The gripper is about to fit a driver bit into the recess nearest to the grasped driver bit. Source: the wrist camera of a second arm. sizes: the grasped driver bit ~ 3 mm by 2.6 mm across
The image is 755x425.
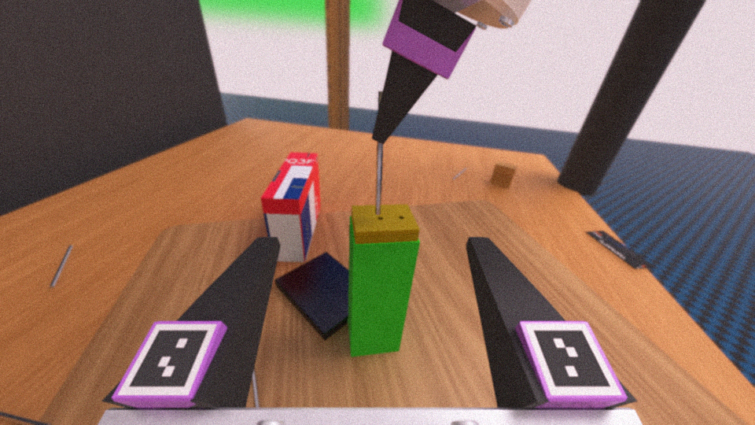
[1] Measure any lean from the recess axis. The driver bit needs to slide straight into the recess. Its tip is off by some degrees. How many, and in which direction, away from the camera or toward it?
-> 7.2 degrees, toward the camera.

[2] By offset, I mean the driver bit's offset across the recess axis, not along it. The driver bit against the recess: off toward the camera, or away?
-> toward the camera

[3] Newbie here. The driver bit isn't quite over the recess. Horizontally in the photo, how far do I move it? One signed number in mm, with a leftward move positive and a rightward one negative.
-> -1.5 mm

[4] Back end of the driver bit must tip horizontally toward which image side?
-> Right

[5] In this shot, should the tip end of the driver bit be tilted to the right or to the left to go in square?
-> It should be tilted to the left.

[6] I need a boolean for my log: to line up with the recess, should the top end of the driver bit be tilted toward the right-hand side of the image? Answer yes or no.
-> yes
